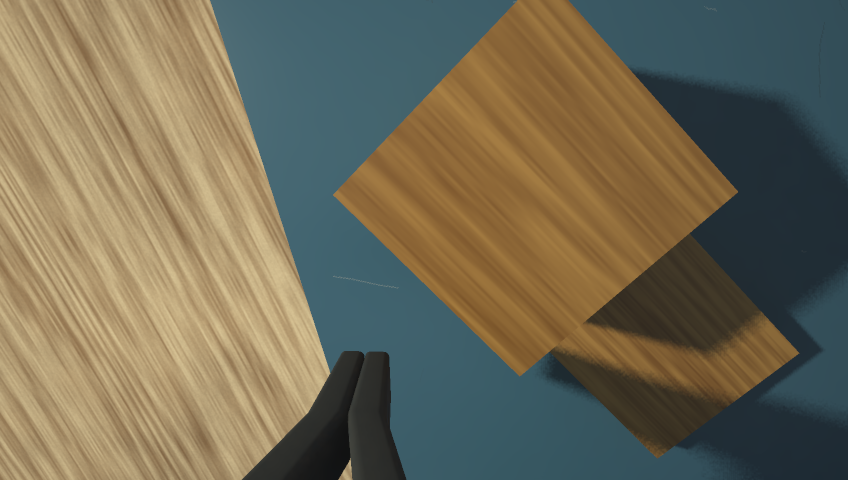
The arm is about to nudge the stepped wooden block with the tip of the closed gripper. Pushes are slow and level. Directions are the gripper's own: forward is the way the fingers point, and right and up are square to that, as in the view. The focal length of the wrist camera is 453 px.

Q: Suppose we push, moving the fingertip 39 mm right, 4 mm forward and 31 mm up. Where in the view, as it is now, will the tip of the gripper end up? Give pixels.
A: [540, 248]

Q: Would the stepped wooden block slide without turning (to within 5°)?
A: Yes
